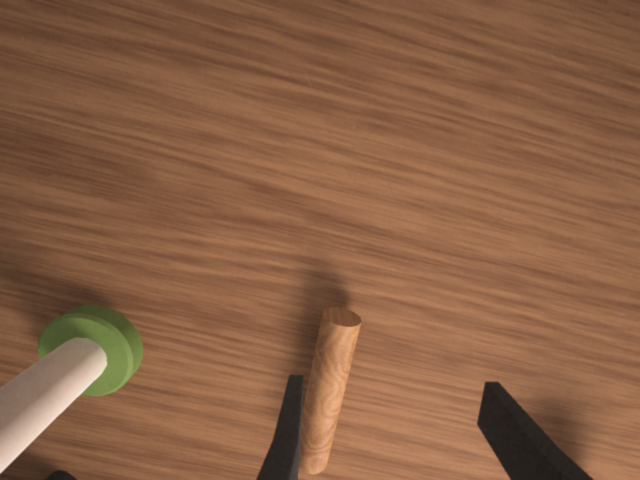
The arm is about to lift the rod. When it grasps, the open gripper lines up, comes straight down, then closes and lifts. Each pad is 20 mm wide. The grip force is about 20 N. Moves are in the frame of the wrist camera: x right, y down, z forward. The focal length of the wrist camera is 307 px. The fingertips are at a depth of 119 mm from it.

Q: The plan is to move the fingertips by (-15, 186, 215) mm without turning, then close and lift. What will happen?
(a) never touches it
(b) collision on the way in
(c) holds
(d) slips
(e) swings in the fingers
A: a

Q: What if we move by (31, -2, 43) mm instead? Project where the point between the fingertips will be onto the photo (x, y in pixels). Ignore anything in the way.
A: (432, 353)
